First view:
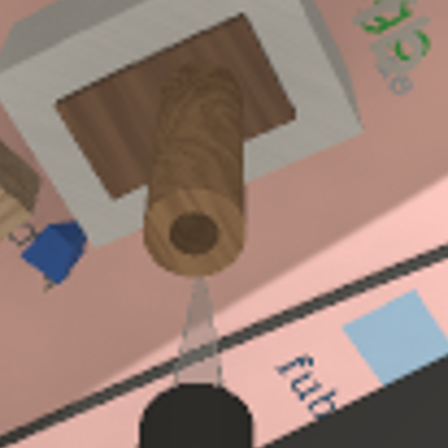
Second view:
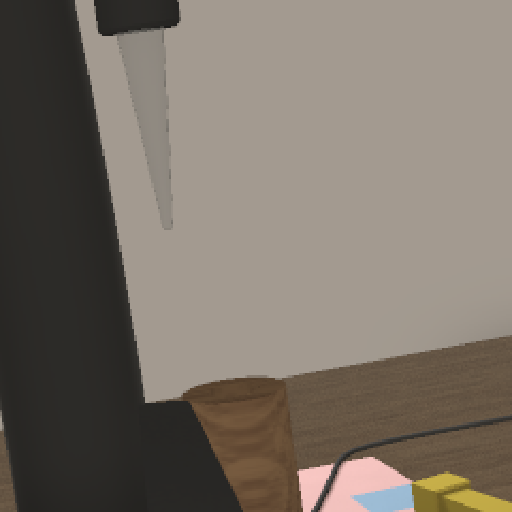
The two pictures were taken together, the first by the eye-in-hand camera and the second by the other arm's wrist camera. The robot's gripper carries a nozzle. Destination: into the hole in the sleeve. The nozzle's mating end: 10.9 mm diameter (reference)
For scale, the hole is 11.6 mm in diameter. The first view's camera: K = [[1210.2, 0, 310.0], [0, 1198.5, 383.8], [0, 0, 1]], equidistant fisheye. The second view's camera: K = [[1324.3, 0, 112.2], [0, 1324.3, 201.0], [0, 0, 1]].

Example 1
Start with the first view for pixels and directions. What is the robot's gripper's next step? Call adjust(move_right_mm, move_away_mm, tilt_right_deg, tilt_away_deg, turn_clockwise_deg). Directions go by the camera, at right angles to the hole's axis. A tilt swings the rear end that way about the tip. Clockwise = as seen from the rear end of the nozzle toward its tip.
adjust(-1.8, 11.3, 0, 0, 0)
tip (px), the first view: [201, 279]
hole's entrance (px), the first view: [194, 234]
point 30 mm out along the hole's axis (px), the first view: [191, 305]
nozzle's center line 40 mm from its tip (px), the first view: [197, 403]
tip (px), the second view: [167, 228]
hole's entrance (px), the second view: [233, 389]
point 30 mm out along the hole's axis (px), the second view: [215, 259]
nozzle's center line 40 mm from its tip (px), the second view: [143, 55]
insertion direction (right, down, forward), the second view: [0.14, 0.99, 0.08]
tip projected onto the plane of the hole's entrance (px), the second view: [190, 389]
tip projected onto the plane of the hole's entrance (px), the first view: [204, 191]
